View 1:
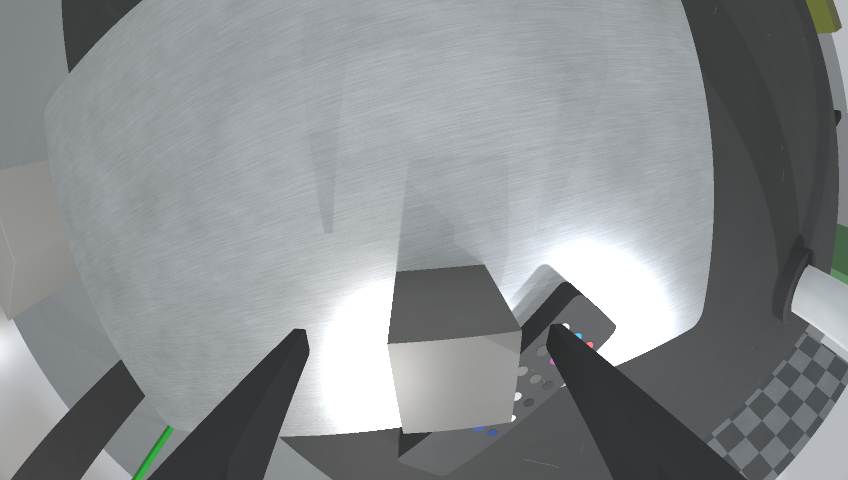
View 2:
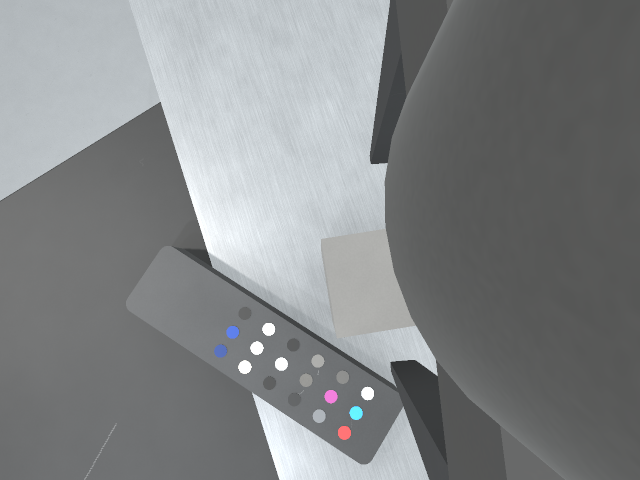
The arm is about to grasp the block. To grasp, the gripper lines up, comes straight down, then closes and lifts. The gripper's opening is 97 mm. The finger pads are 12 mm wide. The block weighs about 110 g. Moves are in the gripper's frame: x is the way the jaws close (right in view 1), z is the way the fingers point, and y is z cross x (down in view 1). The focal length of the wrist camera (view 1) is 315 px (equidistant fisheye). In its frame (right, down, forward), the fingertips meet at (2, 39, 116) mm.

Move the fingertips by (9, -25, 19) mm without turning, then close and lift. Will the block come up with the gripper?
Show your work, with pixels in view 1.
Open fingertips: (333, 263) and (559, 260)
Their height above the table: 23 mm
Way in: clear.
Between the pads: nothing. They close 4 mm to the side of it.
Answer: No

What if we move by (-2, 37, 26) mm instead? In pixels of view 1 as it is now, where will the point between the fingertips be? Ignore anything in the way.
(423, 370)

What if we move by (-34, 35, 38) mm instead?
(363, 353)

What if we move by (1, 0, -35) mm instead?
(438, 408)

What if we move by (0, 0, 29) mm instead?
(426, 306)

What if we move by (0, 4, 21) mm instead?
(427, 322)

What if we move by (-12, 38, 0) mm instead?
(401, 408)
